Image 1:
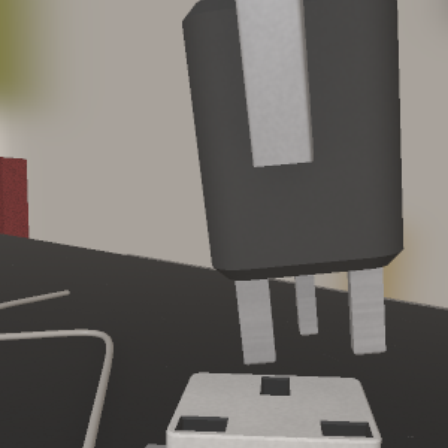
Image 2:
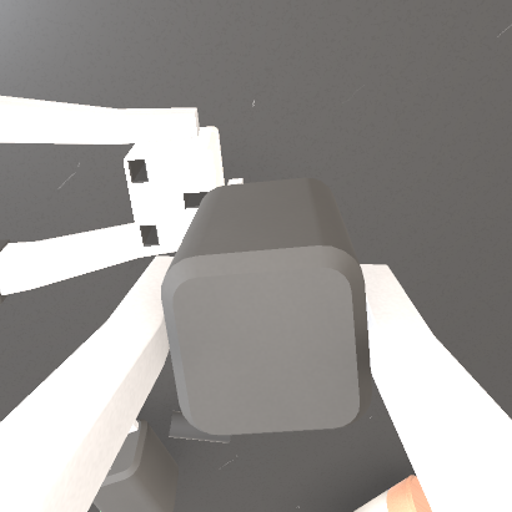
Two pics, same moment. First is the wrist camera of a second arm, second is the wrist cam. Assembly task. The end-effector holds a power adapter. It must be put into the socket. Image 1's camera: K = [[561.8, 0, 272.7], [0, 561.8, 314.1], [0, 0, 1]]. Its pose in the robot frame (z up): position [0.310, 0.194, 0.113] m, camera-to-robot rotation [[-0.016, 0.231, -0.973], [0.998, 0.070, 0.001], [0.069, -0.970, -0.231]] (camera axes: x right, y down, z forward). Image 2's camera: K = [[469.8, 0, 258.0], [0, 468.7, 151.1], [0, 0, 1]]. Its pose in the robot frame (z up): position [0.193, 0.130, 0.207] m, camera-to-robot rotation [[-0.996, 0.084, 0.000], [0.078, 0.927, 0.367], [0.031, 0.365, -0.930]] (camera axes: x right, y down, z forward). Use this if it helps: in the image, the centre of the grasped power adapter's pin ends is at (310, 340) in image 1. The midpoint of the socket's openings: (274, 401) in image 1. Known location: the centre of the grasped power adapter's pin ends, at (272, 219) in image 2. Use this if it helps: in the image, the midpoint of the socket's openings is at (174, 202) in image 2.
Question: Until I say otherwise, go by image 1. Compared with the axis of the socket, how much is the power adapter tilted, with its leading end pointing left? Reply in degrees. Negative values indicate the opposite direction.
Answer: -7

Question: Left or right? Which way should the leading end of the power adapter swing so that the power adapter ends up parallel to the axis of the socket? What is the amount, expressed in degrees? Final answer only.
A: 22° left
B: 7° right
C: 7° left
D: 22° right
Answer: C

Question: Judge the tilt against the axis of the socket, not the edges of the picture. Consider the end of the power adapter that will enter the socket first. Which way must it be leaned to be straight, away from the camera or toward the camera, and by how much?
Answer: Toward the camera, 3°

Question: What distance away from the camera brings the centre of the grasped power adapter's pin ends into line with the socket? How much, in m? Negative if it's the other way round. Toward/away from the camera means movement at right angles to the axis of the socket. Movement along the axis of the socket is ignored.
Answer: -0.0297

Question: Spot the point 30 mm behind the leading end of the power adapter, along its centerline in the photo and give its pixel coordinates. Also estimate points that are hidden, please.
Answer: (300, 202)

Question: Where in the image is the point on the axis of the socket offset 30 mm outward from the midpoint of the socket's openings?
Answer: (280, 223)

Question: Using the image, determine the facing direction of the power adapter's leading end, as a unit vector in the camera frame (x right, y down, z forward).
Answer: [0.09, 0.95, 0.28]

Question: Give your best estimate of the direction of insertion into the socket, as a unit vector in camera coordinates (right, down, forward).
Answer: [-0.03, 0.97, 0.24]

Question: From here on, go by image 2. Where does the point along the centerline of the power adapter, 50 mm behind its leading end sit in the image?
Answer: (269, 307)

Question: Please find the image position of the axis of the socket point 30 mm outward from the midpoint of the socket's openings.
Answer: (156, 254)

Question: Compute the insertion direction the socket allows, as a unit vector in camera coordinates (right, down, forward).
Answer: [-0.02, -0.33, 0.94]

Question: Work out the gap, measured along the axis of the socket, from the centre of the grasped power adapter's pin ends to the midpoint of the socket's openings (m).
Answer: 0.0023 m

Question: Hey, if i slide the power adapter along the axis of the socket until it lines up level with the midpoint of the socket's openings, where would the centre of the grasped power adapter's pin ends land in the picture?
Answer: (271, 215)

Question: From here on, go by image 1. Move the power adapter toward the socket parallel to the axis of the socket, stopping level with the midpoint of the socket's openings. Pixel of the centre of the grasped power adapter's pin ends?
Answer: (310, 350)

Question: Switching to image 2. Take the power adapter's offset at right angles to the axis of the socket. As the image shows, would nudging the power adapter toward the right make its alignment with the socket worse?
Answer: Yes

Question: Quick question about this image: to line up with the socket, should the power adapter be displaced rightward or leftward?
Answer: It should be displaced leftward.

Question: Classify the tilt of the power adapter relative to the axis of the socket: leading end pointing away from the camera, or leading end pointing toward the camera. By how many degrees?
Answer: away, 6°

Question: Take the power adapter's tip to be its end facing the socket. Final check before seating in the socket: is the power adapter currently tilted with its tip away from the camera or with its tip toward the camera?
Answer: It is tilted with its tip 6° away from the camera.
